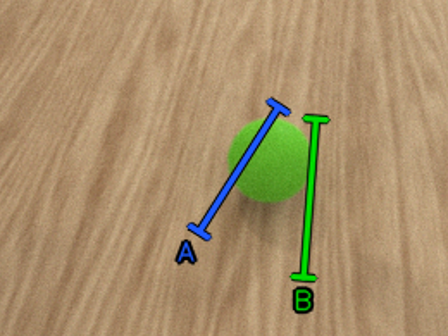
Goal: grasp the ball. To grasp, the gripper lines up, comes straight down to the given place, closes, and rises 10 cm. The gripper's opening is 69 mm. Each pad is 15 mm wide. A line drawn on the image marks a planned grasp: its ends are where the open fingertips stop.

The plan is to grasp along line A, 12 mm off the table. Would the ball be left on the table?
No
